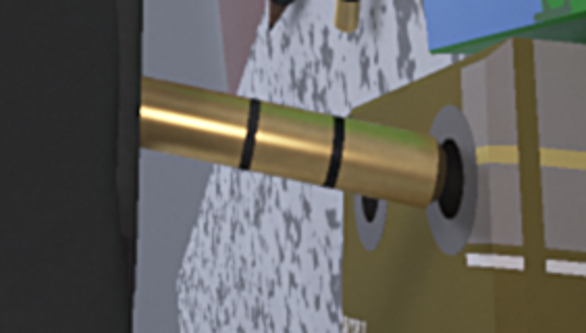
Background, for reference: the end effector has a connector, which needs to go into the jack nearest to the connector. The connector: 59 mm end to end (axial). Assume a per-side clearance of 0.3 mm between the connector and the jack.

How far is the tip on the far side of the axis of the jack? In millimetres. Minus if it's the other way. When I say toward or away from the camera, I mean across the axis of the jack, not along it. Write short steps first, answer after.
Tip at x=438, y=174, jack at x=449, y=178
Gap along the axis ≈ 0.5 mm
Pushed straight in, it lands at x=444, y=174
Its miss has a component of 5.2 px away from the camera
Scale that way ≈ 4.23 px/mm
Offset = 5.2 / 4.23 = 1.2 mm
Answer: 1.2

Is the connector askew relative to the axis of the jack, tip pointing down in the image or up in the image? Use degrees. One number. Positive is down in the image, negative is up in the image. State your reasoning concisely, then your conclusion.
Tip at x=438, y=174
20 mm back along its center line: x=216, y=127
If it were straight, that would be at x=215, y=152
The difference has a component of 25.4 px up in the image
At about 11.62 px/mm, that's 25.4 / 11.62 = 2.2 mm
Its back end leans asin(2.2 / 20) = 6° that way, so its tip points down in the image
Answer: 6

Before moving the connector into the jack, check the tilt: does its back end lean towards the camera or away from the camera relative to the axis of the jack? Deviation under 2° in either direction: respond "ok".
away

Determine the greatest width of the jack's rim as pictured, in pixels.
82 px

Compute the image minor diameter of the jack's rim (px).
29 px

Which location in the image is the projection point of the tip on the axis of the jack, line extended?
x=443, y=177
